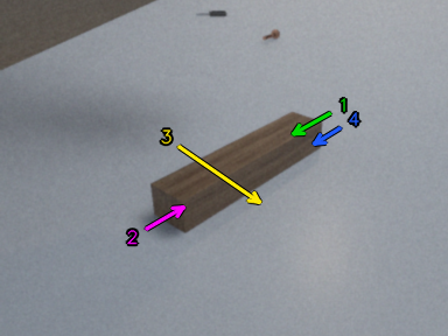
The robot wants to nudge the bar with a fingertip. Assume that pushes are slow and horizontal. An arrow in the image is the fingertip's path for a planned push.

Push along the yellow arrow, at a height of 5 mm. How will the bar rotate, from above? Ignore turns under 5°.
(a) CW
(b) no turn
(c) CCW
c
